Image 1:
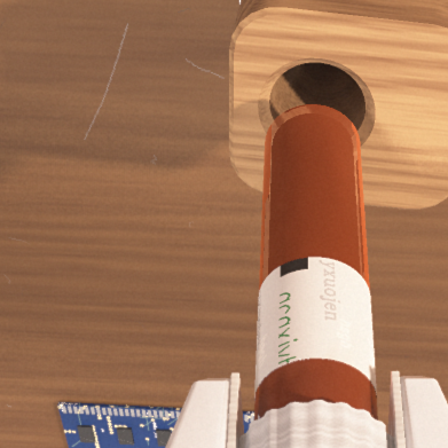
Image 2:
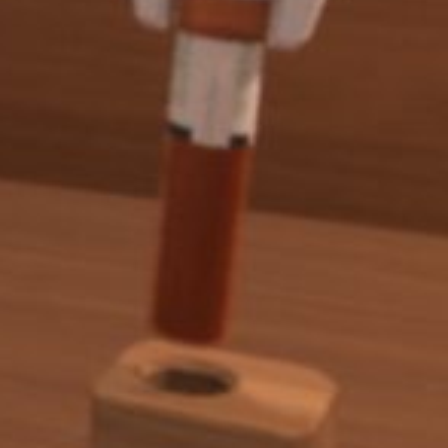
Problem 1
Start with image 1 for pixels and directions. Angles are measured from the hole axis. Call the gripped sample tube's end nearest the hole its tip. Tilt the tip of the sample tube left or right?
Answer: Right
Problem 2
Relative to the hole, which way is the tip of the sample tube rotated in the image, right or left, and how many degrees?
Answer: Left, 5 degrees
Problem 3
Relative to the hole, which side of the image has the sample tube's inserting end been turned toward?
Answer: Left
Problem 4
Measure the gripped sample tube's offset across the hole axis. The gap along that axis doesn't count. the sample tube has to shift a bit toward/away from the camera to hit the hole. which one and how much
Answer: toward, 1 mm
